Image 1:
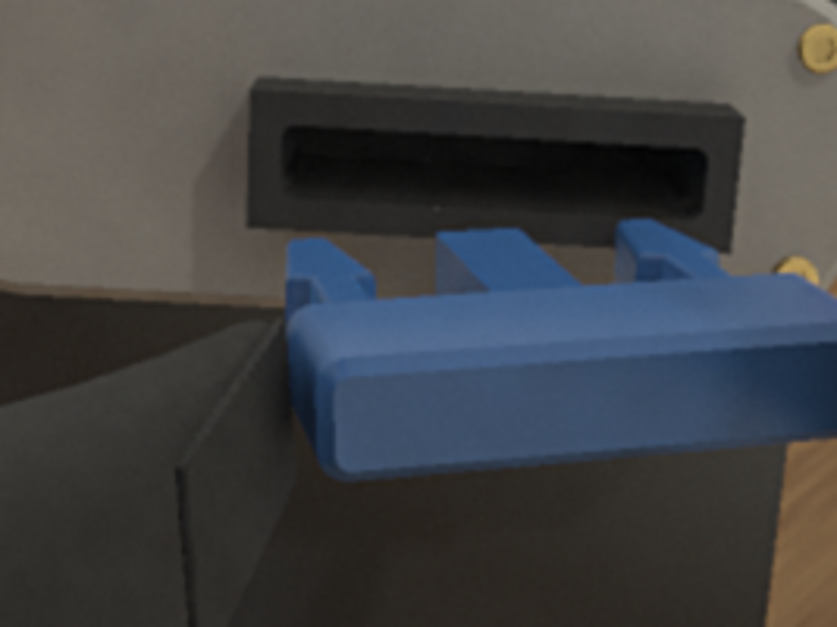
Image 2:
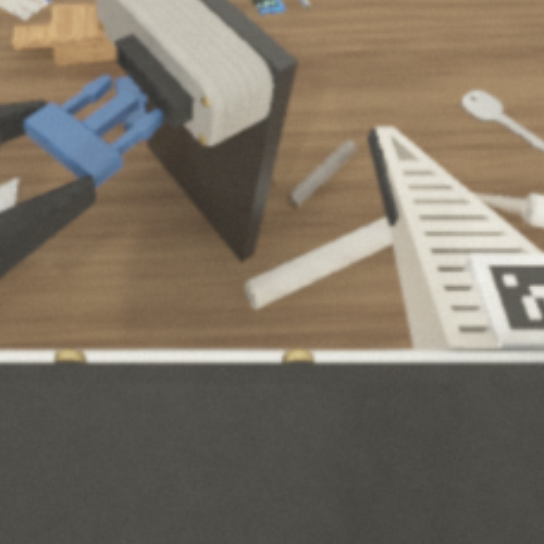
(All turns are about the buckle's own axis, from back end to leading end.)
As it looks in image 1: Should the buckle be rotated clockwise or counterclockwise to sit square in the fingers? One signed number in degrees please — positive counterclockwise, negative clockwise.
2
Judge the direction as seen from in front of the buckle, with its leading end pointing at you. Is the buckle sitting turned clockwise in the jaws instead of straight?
no
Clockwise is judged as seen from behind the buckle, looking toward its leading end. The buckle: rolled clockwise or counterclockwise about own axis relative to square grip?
clockwise
